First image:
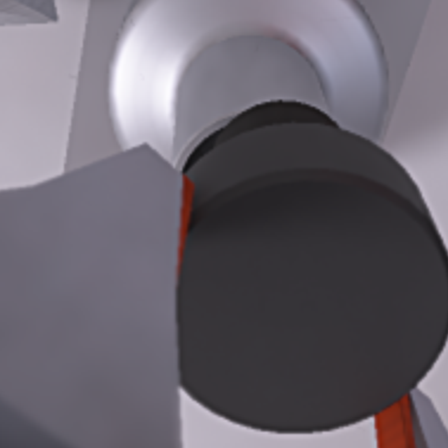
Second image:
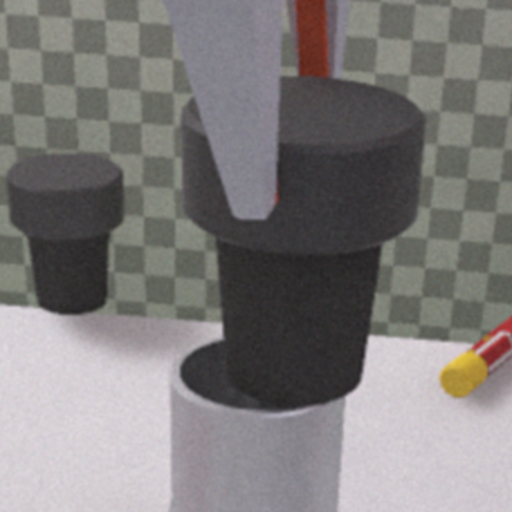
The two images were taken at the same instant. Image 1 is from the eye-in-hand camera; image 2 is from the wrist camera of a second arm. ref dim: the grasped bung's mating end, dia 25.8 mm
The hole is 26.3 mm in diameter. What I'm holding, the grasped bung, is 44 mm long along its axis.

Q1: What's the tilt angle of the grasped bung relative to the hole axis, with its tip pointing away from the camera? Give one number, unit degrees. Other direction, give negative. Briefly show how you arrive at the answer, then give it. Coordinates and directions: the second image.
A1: Tip at (294, 372)
30 mm back along its center line: (300, 199)
If it were straight, that would be at (301, 198)
The difference has a component of 0.2 px nearer to the camera
At about 2.3 px/mm, that's 0.2 / 2.3 = 0.1 mm
Its tail end leans asin(0.1 / 30) = 0° that way
So: 0
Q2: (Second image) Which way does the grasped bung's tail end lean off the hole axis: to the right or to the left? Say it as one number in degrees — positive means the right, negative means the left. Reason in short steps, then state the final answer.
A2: Tip at (294, 372)
30 mm back along its center line: (300, 199)
If it were straight, that would be at (301, 198)
The difference has a component of 1.2 px to the left
At about 6.55 px/mm, that's 1.2 / 6.55 = 0.2 mm
Its tail end leans asin(0.2 / 30) = 0° that way
So: 0
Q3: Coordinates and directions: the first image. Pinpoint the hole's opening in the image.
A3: (259, 198)
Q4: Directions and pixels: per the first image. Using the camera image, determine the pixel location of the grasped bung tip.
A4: (281, 170)
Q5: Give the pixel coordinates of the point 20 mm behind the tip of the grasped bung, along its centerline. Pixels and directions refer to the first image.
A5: (290, 226)
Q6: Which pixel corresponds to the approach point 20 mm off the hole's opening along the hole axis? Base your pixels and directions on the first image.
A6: (265, 256)
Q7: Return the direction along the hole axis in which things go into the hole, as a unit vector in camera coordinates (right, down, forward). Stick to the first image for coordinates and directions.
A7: [-0.07, -0.53, 0.84]
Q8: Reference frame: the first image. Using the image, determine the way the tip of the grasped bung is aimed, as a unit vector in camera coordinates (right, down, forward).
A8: [-0.07, -0.54, 0.84]
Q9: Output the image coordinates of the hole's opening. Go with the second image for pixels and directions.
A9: (258, 371)
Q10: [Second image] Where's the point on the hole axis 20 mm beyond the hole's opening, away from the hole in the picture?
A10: (261, 259)
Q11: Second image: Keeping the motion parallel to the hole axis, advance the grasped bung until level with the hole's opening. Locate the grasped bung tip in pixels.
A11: (294, 373)
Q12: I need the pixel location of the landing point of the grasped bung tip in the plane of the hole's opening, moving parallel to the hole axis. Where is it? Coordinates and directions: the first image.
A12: (281, 170)
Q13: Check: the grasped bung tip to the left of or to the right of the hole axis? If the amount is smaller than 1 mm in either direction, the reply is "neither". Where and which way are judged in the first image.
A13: Right
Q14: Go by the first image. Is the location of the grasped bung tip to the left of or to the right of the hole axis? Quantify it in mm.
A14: Right, 4.0 mm
